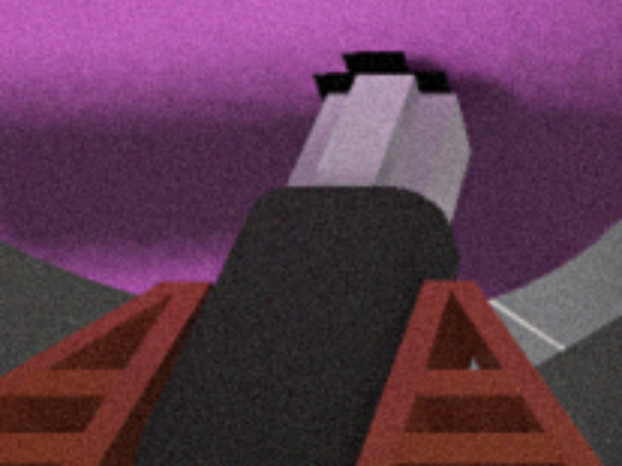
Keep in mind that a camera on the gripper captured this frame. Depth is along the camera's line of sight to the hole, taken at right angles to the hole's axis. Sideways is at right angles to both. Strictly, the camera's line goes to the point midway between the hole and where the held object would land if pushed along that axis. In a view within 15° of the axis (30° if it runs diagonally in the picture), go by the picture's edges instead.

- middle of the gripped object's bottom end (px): (401, 122)
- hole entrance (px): (388, 104)
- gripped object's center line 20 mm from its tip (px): (344, 279)
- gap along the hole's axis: 3 mm
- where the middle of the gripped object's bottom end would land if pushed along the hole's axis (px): (408, 102)
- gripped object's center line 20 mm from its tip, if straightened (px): (353, 278)
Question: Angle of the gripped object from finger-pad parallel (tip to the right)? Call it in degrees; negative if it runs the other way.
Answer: 0
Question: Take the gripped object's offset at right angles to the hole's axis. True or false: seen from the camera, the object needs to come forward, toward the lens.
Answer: False
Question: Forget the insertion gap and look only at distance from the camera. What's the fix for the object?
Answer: Move it away from the camera.
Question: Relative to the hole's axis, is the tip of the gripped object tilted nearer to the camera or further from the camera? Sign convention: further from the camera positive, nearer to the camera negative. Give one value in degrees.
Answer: -1
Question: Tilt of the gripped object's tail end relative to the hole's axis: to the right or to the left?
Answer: left
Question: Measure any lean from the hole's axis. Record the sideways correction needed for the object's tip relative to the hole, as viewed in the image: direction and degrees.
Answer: Left, 2°
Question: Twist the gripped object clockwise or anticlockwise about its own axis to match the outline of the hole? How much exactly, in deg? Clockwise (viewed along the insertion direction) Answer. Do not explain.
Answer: 0 degrees
